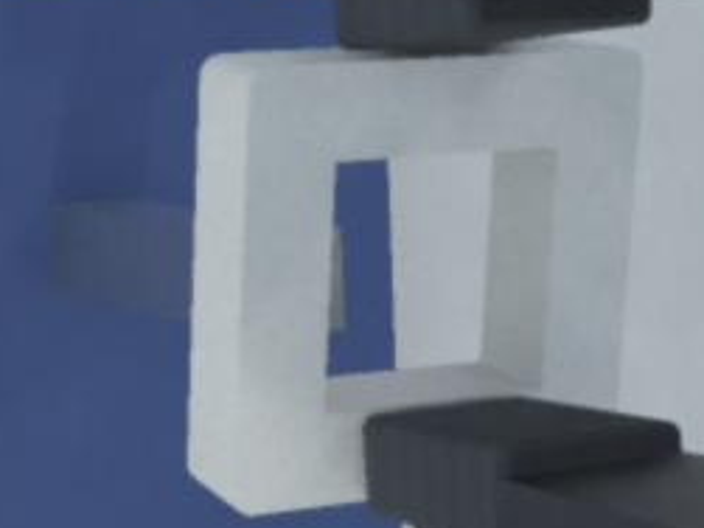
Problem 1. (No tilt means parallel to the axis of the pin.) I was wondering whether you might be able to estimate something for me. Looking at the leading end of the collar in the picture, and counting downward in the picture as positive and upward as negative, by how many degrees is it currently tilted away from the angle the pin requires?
-9°
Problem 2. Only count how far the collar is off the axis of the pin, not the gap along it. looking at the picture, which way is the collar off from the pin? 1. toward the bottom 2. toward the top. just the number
2
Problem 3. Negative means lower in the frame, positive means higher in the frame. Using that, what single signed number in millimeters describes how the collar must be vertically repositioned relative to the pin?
-2.8 mm
